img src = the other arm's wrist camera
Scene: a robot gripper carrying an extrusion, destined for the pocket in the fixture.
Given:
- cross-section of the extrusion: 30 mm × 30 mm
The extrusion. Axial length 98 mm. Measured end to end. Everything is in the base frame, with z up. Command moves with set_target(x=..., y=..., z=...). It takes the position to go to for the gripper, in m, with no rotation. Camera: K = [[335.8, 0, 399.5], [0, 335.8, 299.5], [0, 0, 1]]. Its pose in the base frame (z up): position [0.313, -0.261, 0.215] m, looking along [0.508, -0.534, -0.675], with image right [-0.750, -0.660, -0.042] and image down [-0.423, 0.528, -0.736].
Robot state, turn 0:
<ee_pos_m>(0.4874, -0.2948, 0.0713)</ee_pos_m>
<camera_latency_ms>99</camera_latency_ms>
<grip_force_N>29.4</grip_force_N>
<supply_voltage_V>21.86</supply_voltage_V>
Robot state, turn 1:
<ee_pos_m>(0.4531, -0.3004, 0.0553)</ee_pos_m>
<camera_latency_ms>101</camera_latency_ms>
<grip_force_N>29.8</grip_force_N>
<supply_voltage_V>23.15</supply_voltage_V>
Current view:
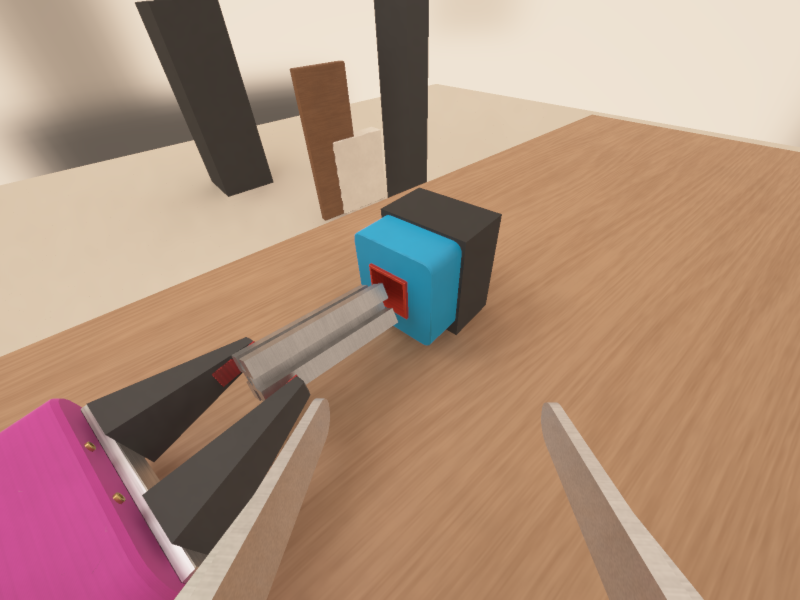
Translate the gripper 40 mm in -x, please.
set_target(x=0.4131, y=-0.3004, z=0.0553)
